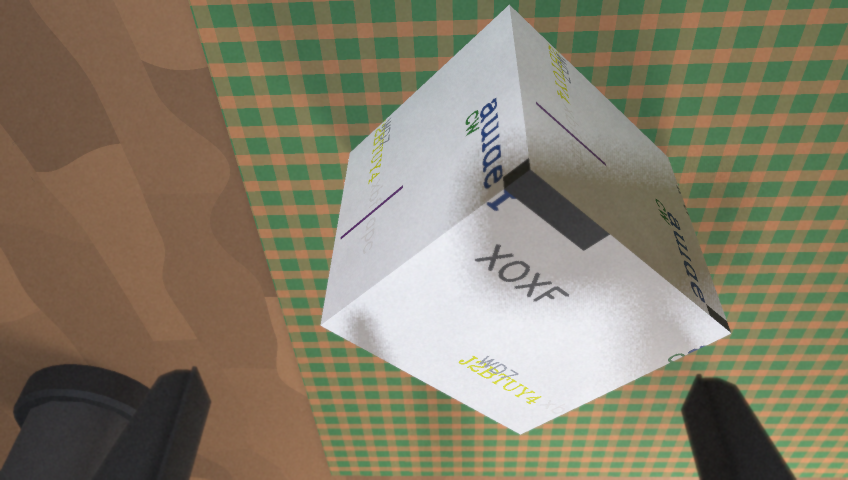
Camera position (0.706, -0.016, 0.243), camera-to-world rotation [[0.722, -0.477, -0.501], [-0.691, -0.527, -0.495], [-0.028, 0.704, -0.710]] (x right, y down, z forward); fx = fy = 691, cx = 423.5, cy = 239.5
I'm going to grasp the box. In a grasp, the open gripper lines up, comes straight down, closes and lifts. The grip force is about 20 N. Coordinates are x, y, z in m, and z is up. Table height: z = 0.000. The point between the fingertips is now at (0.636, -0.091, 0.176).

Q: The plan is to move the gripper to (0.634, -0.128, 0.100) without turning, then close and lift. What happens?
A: The fingers miss it, and close on air.
